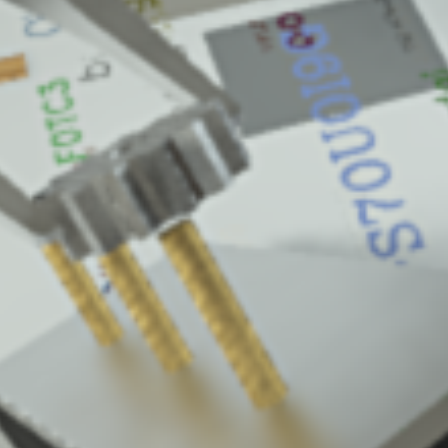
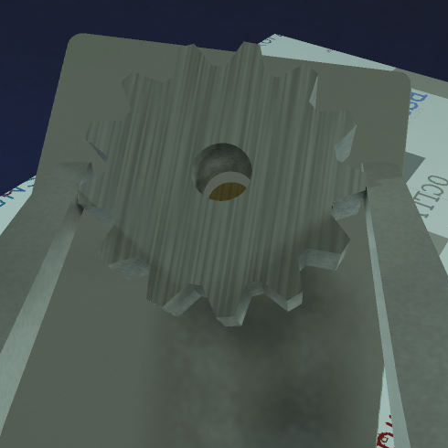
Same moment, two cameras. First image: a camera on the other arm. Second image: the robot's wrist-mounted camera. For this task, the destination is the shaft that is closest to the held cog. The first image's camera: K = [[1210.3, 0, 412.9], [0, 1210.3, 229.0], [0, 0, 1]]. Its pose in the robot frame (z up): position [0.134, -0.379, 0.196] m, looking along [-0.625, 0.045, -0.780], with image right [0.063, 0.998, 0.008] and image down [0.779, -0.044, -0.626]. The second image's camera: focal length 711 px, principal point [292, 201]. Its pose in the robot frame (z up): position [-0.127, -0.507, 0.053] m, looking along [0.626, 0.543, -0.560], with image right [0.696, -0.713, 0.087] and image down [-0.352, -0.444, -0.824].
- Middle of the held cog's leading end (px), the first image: [161, 207]
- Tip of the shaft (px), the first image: [174, 227]
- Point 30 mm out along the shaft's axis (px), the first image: [110, 115]
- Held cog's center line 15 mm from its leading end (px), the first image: [129, 152]
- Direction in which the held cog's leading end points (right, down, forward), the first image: [0.44, 0.85, 0.29]
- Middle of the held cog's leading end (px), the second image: [230, 197]
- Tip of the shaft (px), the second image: [230, 204]
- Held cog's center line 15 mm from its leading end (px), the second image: [222, 173]
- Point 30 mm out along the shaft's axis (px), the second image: [214, 154]
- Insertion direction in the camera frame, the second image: [0.00, 0.27, 0.96]
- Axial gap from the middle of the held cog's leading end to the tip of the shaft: 5.7 mm
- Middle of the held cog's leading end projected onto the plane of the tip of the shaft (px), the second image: [232, 204]
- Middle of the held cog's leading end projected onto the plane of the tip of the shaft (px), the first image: [173, 228]
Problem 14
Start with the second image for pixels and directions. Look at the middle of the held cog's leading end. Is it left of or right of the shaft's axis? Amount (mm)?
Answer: Right, 0.3 mm
